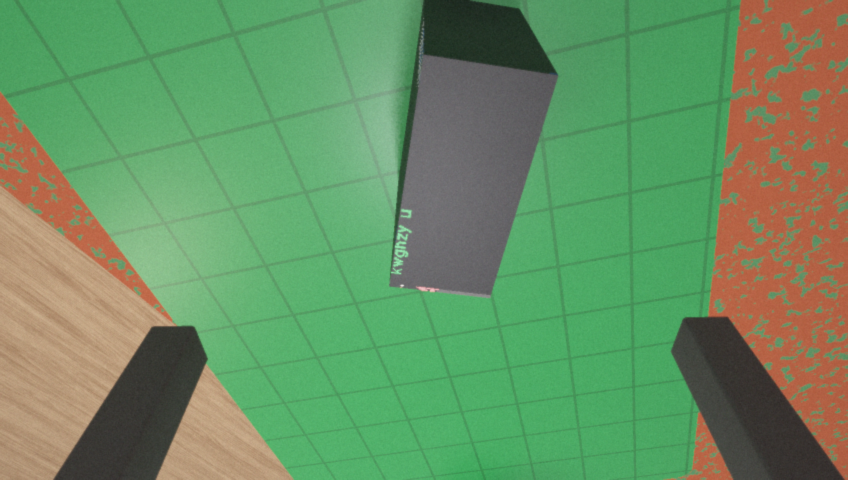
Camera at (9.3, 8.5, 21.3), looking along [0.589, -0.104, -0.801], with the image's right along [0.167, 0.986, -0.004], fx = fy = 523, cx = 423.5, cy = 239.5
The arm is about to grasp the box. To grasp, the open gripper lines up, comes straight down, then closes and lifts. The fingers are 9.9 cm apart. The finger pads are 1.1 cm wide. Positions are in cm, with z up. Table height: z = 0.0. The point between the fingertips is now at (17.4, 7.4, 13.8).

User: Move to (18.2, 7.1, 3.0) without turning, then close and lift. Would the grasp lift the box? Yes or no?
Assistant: Yes
